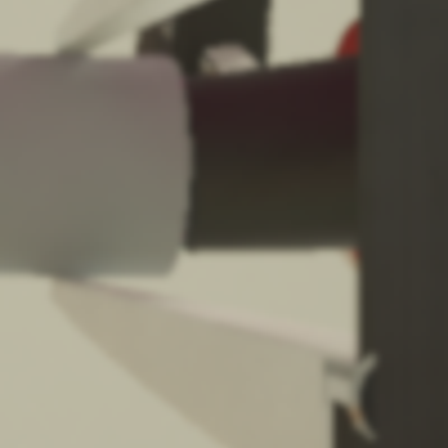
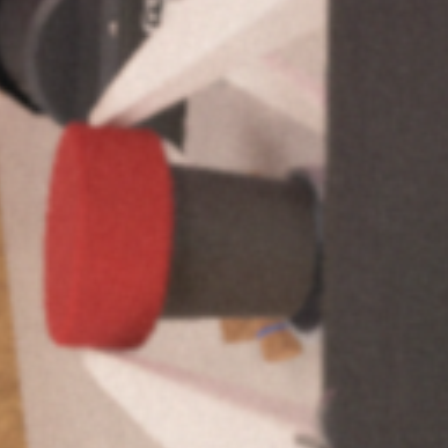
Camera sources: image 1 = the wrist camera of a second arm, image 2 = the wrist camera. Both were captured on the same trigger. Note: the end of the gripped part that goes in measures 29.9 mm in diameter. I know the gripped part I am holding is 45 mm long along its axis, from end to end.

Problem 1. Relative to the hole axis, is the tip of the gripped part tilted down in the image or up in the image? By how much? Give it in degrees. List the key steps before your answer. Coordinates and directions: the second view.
Tip at (287, 249)
30 mm back along its center line: (137, 239)
If it were straight, that would be at (137, 256)
The difference has a component of 16.9 px up in the image
At about 5.28 px/mm, that's 16.9 / 5.28 = 3.2 mm
Its rear end leans asin(3.2 / 30) = 6° that way, so its tip points down in the image
Answer: 6 deg down
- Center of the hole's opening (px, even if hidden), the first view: (167, 167)
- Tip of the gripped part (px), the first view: (180, 166)
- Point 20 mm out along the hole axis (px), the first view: (293, 170)
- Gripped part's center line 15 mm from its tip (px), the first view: (276, 158)
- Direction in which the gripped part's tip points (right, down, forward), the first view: [-1.00, 0.08, -0.06]
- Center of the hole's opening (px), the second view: (299, 254)
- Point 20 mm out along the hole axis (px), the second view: (199, 259)
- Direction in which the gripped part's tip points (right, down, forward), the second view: [0.98, 0.07, 0.18]
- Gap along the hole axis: 1.5 mm
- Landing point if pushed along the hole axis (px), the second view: (295, 248)
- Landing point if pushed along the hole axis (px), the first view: (170, 165)

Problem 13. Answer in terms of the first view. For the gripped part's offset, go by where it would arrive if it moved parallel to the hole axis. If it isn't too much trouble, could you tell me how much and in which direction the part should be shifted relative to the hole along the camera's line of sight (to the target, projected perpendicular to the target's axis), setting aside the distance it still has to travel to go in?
2.2 mm away from the camera
